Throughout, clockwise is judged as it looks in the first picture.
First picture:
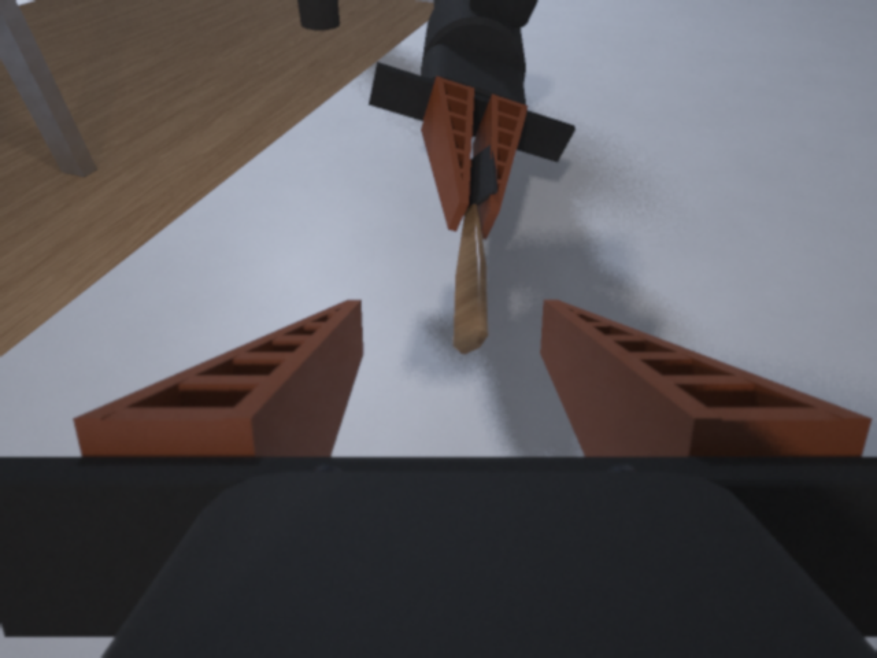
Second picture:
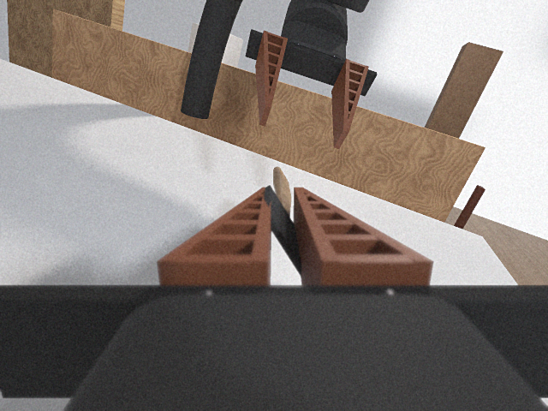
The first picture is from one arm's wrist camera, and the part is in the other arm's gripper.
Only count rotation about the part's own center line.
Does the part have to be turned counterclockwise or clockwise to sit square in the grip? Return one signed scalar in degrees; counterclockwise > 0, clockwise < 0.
+31
